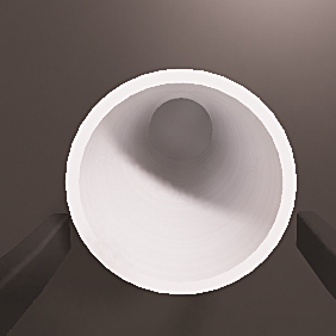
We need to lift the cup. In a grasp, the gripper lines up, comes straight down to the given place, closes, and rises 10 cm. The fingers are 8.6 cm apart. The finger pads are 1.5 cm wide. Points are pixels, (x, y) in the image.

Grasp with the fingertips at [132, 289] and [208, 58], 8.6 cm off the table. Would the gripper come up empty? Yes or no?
No
